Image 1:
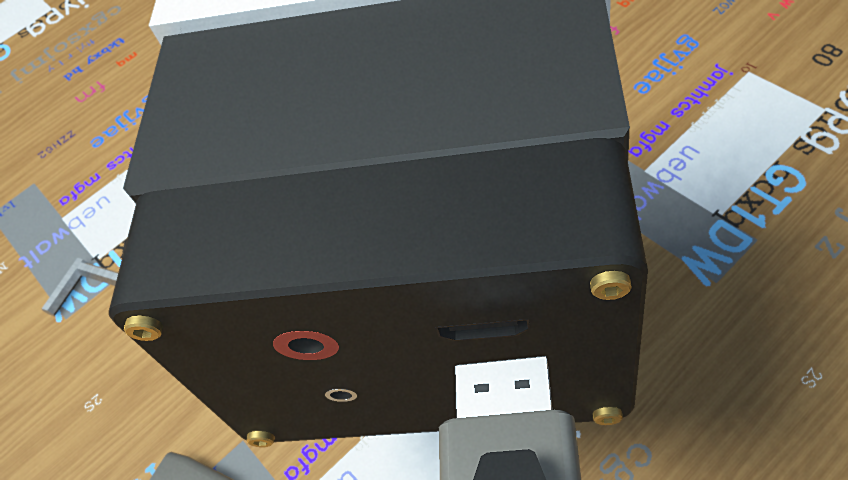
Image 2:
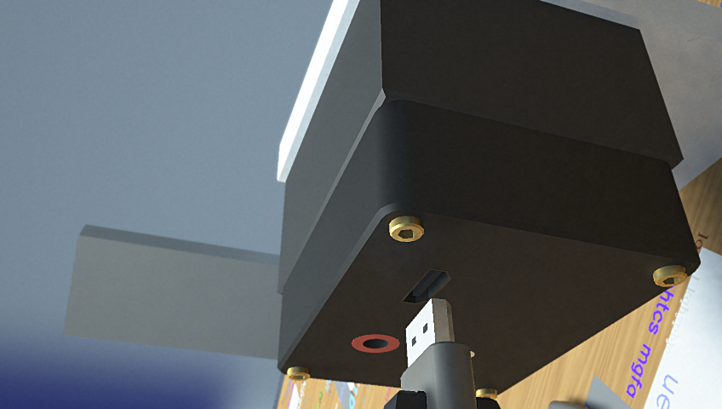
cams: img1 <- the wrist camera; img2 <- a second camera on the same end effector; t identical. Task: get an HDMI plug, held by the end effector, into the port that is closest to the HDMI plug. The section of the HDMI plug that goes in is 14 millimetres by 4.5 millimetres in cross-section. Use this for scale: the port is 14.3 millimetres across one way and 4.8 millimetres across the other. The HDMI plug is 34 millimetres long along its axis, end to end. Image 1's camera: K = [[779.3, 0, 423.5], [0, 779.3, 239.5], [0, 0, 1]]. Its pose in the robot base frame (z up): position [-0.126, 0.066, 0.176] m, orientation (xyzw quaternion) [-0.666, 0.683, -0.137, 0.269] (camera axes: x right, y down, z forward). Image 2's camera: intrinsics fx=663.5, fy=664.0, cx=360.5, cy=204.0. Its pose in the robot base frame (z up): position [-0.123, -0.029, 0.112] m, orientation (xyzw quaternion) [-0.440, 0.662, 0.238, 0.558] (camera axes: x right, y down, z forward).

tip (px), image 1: (502, 365)
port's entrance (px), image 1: (483, 330)
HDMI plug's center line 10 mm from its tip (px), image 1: (506, 428)
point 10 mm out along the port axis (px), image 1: (486, 388)
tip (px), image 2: (429, 314)
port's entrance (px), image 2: (427, 287)
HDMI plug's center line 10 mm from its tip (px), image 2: (433, 366)
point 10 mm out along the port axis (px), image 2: (430, 336)
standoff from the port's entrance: 6.9 mm
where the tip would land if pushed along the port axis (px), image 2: (427, 280)
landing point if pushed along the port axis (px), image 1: (500, 325)

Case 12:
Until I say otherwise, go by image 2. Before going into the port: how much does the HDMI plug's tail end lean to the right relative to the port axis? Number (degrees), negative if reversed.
1

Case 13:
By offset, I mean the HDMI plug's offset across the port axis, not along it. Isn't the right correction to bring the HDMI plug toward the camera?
No

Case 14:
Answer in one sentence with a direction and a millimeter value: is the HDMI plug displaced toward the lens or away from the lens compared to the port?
It is displaced 3.1 mm toward the lens.

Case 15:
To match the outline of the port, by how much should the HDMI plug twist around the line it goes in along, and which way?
Clockwise, 3°.

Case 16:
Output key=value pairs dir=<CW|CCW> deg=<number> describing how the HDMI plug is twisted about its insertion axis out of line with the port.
dir=CCW deg=3
